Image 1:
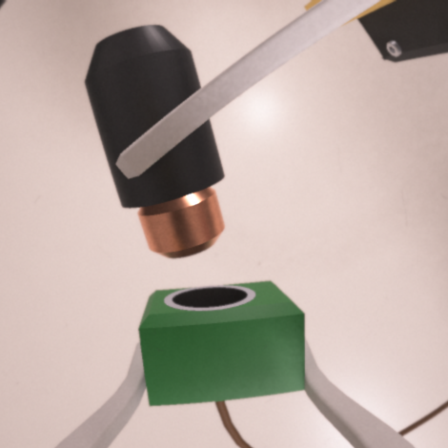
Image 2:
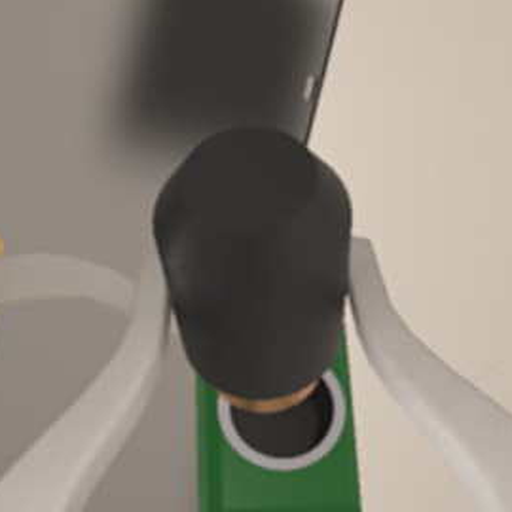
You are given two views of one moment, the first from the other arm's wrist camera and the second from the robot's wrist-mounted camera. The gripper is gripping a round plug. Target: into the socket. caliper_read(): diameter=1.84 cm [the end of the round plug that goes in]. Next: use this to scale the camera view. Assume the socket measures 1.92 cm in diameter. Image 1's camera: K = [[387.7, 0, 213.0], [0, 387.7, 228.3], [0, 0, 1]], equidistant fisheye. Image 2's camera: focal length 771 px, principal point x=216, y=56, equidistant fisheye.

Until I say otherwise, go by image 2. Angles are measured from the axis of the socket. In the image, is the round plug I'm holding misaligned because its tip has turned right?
Yes
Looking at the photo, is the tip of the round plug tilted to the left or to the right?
To the right.
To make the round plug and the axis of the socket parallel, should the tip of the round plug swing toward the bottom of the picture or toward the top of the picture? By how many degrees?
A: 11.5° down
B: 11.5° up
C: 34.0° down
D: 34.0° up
B
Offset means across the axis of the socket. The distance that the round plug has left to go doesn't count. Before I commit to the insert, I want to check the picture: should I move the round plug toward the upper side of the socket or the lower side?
Move it toward the lower side in the picture.
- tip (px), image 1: x=189, y=246
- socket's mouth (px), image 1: x=209, y=296
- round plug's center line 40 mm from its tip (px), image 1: x=140, y=77
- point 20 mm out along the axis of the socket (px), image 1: x=204, y=217
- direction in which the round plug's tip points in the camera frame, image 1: [0.26, 0.92, 0.29]
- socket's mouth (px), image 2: x=282, y=407
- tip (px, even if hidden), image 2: x=265, y=368
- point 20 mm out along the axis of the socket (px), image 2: x=306, y=382
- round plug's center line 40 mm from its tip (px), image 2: x=252, y=225
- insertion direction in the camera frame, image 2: [-0.11, 0.61, 0.79]
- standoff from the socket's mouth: 13.9 mm
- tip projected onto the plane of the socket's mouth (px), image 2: x=252, y=387
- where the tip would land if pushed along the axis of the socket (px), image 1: x=194, y=303
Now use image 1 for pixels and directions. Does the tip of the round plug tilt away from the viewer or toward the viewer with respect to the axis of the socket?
away
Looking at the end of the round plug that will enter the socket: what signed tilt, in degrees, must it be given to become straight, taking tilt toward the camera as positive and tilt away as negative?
11.2°
